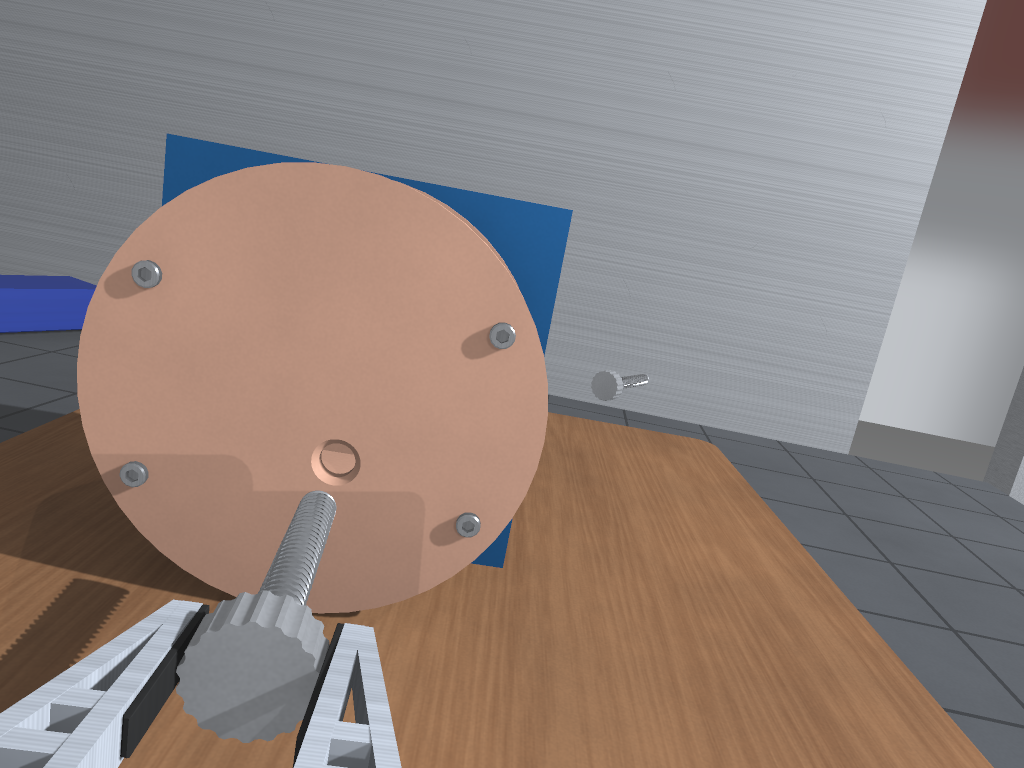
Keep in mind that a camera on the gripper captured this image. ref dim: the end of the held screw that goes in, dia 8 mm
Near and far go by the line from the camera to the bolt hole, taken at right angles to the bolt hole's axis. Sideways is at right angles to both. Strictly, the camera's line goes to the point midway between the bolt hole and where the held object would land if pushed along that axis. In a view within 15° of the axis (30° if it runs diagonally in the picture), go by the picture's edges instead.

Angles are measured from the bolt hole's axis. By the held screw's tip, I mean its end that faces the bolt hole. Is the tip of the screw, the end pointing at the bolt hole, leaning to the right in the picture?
No
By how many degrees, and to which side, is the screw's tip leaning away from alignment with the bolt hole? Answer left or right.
4 degrees, left
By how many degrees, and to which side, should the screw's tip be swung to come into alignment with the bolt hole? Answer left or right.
4 degrees, right
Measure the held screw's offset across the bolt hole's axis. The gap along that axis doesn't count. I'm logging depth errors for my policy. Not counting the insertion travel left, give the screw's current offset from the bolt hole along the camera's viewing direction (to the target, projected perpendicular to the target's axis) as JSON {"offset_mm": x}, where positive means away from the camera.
{"offset_mm": 5.5}
